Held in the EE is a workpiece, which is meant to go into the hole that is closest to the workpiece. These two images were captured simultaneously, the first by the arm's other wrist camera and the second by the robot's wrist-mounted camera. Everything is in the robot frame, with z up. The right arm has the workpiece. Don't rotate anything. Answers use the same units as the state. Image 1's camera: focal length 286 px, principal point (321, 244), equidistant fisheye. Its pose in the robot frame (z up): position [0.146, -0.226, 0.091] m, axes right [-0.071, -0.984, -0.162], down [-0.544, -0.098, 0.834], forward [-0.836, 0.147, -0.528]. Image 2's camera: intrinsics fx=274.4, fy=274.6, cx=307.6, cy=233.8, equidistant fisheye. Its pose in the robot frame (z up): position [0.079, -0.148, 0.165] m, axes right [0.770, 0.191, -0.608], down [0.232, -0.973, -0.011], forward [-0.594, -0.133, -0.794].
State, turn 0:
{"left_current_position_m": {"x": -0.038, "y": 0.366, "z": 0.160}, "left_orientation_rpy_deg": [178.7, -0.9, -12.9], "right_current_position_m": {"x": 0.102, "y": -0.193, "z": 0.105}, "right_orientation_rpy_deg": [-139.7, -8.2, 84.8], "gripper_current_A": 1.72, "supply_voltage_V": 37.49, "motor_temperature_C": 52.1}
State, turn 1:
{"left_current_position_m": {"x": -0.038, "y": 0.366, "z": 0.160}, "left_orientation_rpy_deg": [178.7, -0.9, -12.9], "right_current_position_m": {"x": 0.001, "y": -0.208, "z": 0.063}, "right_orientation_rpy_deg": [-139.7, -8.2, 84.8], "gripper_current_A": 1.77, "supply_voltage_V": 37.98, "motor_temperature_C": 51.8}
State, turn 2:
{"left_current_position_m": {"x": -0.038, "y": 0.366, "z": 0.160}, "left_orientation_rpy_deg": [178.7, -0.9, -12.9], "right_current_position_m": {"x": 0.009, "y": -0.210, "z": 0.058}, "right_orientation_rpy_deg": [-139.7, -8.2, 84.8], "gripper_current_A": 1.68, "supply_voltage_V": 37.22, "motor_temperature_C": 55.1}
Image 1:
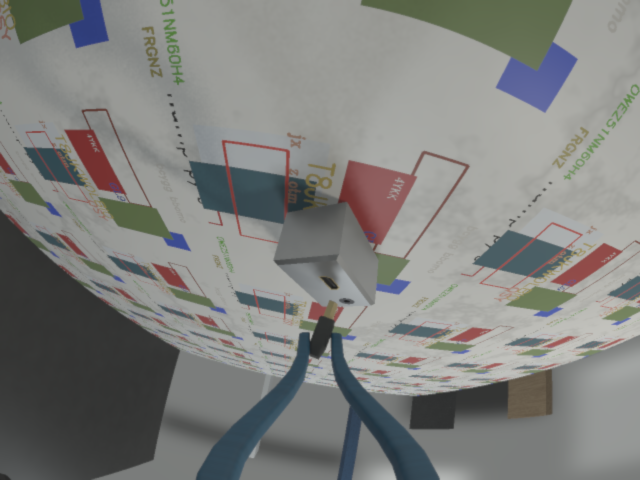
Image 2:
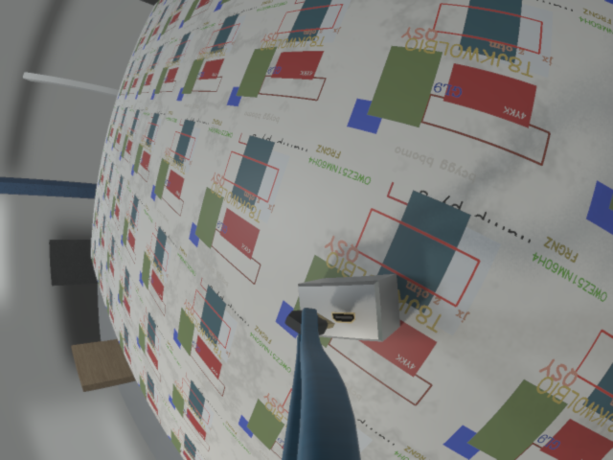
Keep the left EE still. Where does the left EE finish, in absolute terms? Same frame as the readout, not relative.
{"x": -0.038, "y": 0.366, "z": 0.160}
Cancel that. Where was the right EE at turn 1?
{"x": 0.001, "y": -0.208, "z": 0.063}
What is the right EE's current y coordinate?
-0.210 m
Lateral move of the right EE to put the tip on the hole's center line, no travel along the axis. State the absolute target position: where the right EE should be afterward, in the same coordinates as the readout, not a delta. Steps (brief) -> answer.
Now at {"x": 0.009, "y": -0.210, "z": 0.058}
Move by {"x": 0.007, "y": 0.003, "z": 0.000}
x: 0.009 + 0.007 = 0.016
y: -0.210 + 0.003 = -0.207
z: 0.058 + 0.000 = 0.058
Answer: {"x": 0.016, "y": -0.207, "z": 0.058}
